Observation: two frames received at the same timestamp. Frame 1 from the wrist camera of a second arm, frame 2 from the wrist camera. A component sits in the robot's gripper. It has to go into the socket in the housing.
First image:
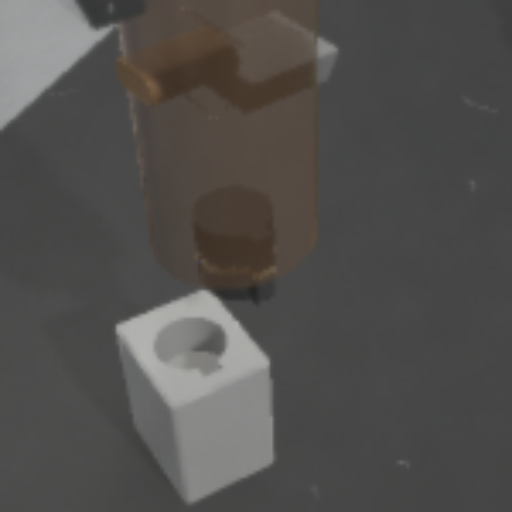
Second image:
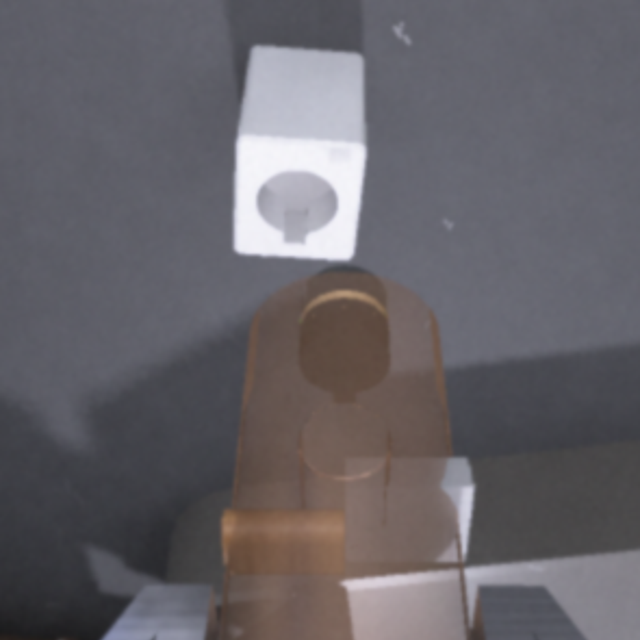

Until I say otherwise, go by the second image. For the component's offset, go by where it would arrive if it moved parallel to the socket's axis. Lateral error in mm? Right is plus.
4.9 mm
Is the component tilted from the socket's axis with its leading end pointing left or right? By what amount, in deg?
0°
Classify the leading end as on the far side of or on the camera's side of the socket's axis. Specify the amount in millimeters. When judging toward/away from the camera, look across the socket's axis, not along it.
3.2 mm to the far side
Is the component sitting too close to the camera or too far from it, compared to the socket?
Too far
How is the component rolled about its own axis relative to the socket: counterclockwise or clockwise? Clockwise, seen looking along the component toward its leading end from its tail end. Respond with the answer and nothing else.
Counterclockwise
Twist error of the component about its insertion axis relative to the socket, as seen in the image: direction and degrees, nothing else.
counterclockwise 5°
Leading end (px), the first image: x=237, y=276
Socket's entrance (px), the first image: x=190, y=342
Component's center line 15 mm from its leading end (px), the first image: x=228, y=157
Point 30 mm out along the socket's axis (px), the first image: x=161, y=111
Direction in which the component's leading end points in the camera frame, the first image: [0.05, 0.71, 0.71]
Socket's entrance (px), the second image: x=297, y=203
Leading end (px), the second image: x=344, y=295
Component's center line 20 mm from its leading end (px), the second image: x=344, y=471
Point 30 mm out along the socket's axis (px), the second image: x=282, y=446
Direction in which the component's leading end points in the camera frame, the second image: [0.00, -0.60, 0.80]
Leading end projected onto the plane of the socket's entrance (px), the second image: x=344, y=228
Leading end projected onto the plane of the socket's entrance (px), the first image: x=242, y=341
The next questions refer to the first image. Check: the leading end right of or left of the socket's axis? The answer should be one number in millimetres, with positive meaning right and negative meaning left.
5.8
